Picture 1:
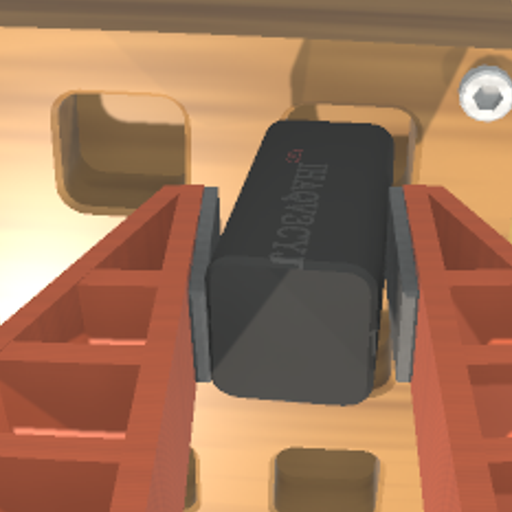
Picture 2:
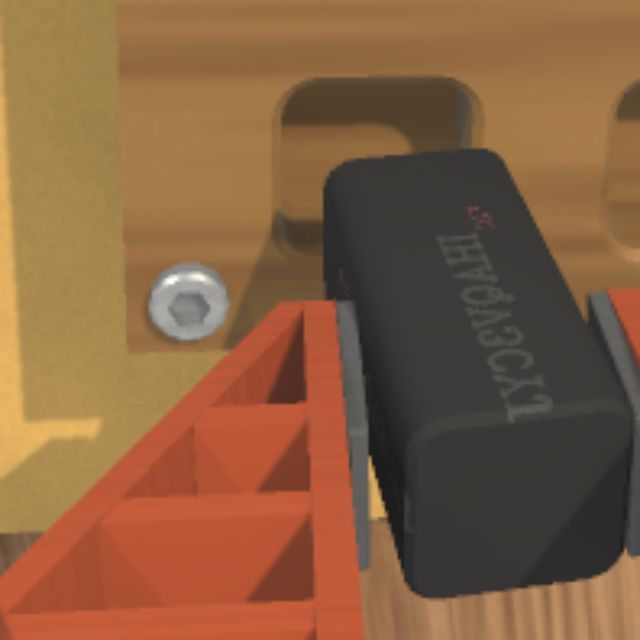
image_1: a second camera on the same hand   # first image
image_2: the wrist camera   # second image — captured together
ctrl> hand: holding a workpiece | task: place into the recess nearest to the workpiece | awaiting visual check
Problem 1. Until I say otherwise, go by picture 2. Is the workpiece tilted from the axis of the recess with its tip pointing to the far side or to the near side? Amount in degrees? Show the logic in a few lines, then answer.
Tip at (413, 230)
30 mm back along its center line: (504, 464)
If it were straight, that would be at (468, 437)
The difference has a component of 36.8 px to the far side
At about 12.45 px/mm, that's 36.8 / 12.45 = 3.0 mm
Its back end leans asin(3.0 / 30) = 6° that way, so its tip points to the near side
Answer: Near side, 6°

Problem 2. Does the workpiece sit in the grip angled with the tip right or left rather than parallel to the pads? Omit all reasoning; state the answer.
Left

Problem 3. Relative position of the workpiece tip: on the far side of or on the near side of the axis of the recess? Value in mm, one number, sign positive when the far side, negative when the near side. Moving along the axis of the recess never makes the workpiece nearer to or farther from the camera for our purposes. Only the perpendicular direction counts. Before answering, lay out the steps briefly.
Picture 2: tip at (413, 230), recess at (377, 174)
Picture 1: tip at (328, 179), recess at (348, 168)
Let g be the gap along the axis, d the offset away from picture 2's camera, and s the offset to the right in picture 2
s ≈ 1.9 mm
In picture 2 it looks 5.2 mm out along the axis: 0.44 g + 0.9 d - 0.01 s = 5.2
In picture 1 it looks 1.4 mm out along the axis: 0.48 g - 0.86 d + 0.17 s = 1.4
Solving: g = 6.7 mm, d = 2.5 mm
Answer: 2.5

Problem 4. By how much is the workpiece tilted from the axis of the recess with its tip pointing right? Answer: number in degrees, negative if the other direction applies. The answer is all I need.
-4
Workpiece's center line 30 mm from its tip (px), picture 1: (295, 312)
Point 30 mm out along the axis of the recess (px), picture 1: (347, 310)
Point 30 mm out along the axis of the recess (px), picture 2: (420, 359)
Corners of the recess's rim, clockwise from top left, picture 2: (281, 86), (476, 84), (467, 257), (280, 261)
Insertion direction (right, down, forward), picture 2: [-0.11, -0.38, 0.92]
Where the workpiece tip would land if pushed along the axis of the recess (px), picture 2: (404, 194)
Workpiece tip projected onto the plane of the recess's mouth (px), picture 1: (329, 153)

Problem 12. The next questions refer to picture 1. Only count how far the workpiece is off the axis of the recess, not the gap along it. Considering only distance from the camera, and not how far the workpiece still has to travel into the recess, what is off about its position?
It is too close to the camera

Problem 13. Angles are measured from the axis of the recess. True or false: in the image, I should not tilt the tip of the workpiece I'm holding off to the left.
False
